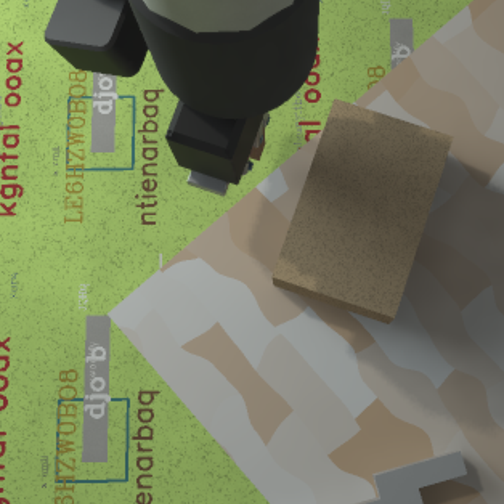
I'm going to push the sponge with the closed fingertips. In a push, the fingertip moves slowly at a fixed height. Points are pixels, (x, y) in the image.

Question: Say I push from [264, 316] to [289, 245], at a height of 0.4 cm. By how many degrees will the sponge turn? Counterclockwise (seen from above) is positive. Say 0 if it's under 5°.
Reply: -15
